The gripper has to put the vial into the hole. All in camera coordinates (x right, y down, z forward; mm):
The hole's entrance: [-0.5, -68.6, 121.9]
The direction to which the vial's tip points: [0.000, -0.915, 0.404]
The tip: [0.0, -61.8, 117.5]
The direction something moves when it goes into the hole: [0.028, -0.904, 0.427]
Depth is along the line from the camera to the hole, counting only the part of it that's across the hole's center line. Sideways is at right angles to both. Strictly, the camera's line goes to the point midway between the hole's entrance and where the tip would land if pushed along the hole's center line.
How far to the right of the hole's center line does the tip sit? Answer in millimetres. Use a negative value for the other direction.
0.7
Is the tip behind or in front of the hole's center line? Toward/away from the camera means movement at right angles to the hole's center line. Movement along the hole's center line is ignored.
In front
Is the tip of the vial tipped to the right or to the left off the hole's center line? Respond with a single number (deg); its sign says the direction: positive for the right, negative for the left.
-2
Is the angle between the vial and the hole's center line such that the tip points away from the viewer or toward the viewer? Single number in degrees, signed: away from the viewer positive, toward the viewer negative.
-1
